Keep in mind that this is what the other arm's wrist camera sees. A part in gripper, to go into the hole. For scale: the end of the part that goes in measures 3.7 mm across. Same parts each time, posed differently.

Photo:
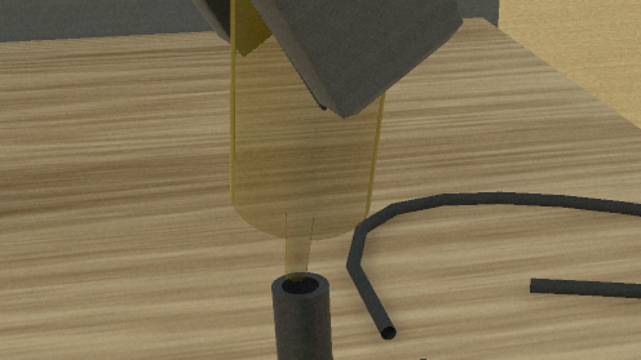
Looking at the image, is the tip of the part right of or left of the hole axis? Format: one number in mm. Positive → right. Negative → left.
-0.5
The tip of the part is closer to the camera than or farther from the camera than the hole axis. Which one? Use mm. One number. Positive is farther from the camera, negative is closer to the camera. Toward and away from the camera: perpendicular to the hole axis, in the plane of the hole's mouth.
1.5
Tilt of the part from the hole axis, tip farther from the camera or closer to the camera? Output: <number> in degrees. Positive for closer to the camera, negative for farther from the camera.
-14
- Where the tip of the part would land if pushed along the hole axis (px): [296, 280]
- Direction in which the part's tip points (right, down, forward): [-0.13, 0.70, 0.70]

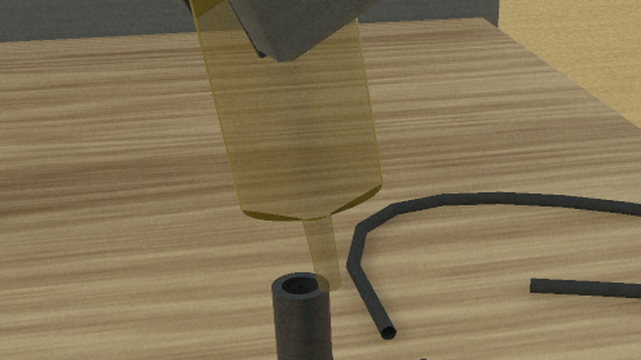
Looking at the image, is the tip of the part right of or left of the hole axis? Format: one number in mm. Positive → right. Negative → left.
3.9
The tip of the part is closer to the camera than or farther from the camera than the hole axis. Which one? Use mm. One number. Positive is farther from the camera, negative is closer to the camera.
-6.5
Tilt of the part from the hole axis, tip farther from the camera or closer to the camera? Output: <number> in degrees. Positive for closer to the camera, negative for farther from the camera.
3
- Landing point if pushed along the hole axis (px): [331, 307]
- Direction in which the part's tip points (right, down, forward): [0.14, 0.85, 0.50]

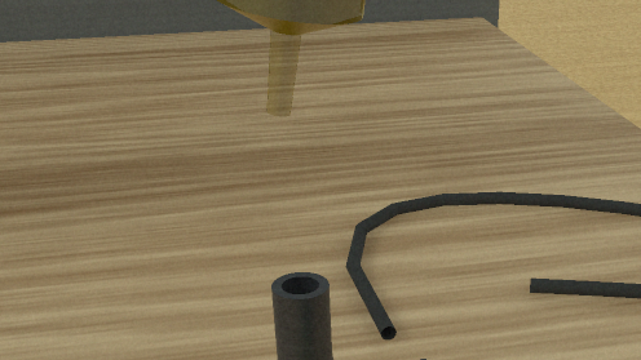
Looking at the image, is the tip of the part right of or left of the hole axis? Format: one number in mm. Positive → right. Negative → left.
-1.3
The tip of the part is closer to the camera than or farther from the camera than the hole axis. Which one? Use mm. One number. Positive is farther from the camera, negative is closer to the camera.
2.9
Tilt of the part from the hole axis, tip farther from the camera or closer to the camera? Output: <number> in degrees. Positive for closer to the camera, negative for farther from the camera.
1
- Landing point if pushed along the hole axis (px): [290, 276]
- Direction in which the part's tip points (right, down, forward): [-0.16, 0.85, 0.50]

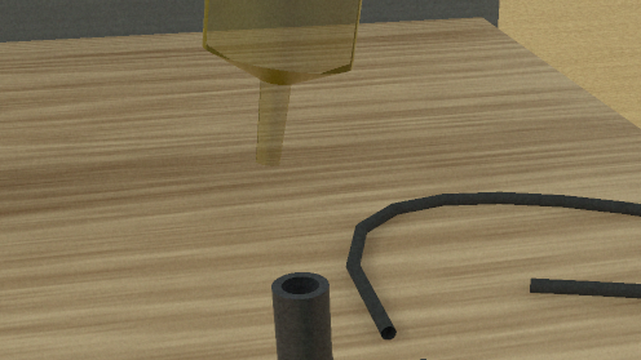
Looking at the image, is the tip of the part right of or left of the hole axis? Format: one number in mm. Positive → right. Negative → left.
-3.1
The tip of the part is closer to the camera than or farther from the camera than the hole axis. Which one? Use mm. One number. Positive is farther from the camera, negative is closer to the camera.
-0.8
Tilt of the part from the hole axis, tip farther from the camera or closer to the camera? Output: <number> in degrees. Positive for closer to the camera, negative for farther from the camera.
4
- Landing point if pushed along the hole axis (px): [277, 289]
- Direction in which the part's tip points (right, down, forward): [-0.16, 0.88, 0.44]

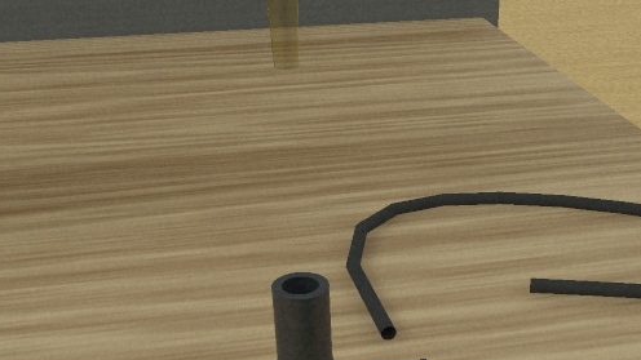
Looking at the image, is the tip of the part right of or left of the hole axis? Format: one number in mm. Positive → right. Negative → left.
0.0
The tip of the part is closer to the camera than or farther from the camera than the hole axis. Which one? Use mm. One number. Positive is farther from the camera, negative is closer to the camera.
0.0
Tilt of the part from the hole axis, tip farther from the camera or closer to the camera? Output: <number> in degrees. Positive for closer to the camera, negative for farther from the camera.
0
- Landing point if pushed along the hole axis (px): [300, 285]
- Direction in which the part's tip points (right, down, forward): [0.00, 0.85, 0.53]
